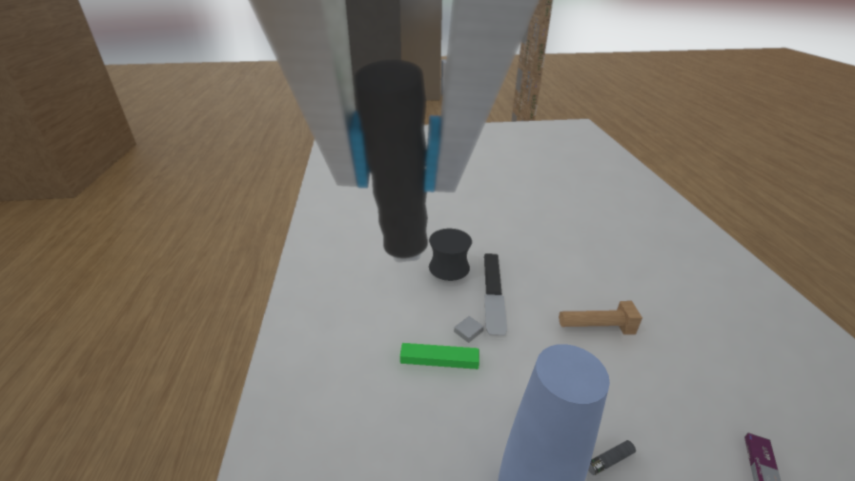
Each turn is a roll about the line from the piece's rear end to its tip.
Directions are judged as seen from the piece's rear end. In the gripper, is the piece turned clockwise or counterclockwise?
counterclockwise
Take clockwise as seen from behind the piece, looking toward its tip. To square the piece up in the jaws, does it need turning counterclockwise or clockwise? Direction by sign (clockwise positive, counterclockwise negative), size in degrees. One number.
+9
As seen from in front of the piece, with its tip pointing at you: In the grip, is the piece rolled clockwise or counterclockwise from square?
clockwise
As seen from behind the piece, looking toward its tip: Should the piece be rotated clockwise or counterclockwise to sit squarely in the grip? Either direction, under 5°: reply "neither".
clockwise
